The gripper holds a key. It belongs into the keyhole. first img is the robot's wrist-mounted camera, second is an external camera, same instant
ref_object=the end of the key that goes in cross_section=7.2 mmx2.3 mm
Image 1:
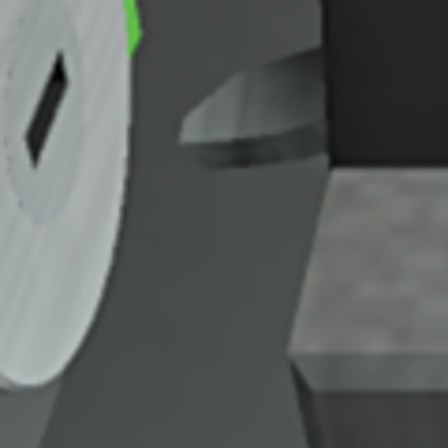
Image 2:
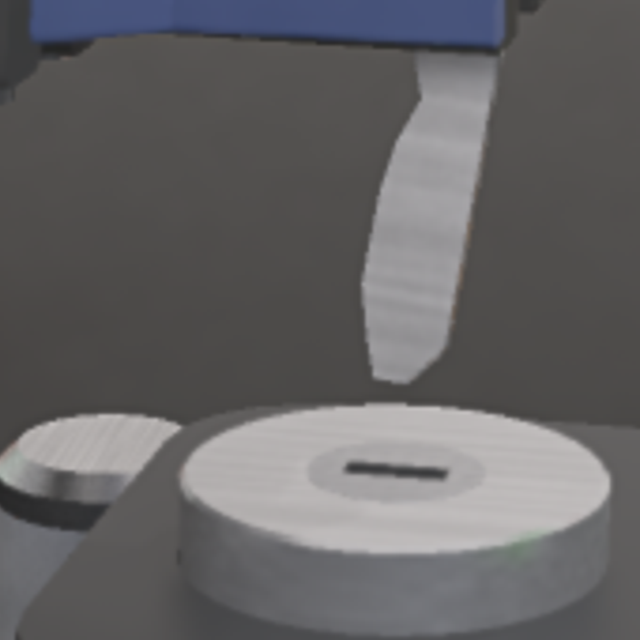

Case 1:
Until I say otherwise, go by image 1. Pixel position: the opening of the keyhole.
[46, 108]
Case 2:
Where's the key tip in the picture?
[191, 144]
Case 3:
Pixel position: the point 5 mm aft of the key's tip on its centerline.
[271, 117]
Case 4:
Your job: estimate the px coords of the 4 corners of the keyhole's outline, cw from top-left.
[59, 46], [69, 82], [33, 173], [22, 136]
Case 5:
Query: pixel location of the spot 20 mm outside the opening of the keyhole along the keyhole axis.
[398, 107]
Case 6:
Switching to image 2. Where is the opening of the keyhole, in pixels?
[396, 471]
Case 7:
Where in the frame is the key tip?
[391, 380]
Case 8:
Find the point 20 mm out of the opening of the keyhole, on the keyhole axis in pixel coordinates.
[404, 207]
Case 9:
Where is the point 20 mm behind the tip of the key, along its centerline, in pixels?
[441, 109]
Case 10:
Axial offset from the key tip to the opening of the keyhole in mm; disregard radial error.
7.8 mm
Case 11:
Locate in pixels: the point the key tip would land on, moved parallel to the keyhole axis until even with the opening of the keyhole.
[388, 483]
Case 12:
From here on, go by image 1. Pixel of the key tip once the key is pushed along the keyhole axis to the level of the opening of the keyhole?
[56, 144]
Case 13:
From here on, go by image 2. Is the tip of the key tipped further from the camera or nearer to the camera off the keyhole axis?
Nearer
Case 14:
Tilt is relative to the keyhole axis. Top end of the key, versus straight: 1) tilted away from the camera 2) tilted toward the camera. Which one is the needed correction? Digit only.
2
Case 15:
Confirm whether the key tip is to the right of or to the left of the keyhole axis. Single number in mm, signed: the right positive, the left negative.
-0.6
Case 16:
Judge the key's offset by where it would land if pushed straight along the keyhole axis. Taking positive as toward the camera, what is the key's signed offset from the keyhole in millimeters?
+2.7 mm
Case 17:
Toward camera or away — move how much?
2.7 mm away from the camera.
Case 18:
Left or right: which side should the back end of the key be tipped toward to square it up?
Left
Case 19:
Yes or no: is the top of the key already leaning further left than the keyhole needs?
no
